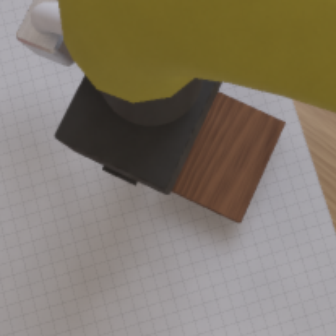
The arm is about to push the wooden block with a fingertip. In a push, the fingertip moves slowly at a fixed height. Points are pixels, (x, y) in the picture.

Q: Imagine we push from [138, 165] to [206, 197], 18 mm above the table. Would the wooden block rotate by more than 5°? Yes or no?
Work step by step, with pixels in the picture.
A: In the picture, it goes mostly right.
The center of mass is at [225, 157].
The push's line passes below the center of mass.
Pushing right, below the center of mass, turns it counterclockwise.
Answer: Yes
